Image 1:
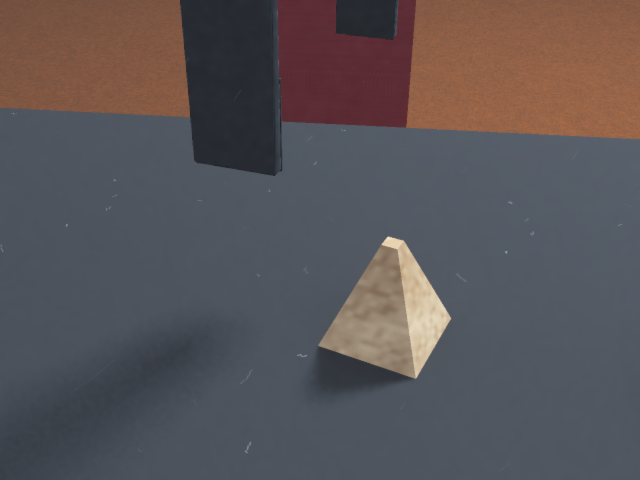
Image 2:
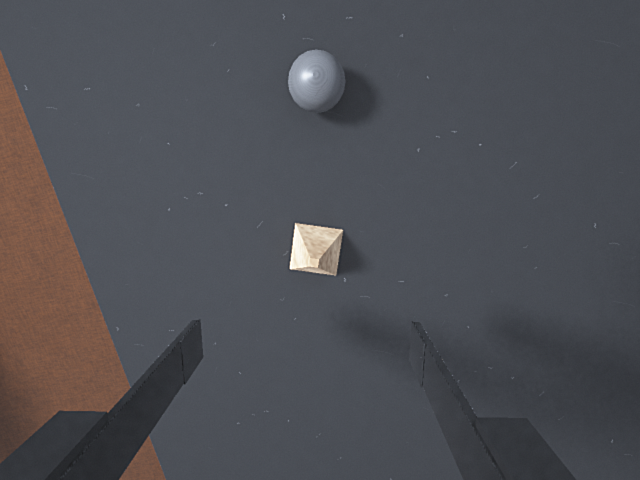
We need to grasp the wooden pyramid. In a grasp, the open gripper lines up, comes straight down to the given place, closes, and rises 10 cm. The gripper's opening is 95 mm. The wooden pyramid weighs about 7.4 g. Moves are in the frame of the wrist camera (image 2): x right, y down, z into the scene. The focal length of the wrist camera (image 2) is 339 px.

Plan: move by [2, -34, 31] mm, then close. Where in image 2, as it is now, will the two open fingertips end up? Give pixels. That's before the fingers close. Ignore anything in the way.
[225, 259] and [398, 260]

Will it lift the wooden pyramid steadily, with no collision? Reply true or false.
false

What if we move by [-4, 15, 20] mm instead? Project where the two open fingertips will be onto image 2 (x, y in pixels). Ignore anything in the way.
[207, 356] and [391, 358]

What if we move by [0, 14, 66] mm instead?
[237, 331] and [383, 332]

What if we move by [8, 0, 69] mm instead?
[250, 308] and [394, 309]

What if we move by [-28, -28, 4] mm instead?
[146, 276] and [348, 277]

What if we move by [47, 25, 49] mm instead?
[308, 356] and [467, 358]

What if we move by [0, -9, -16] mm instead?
[188, 328] and [420, 330]

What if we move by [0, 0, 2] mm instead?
[203, 337] and [408, 339]
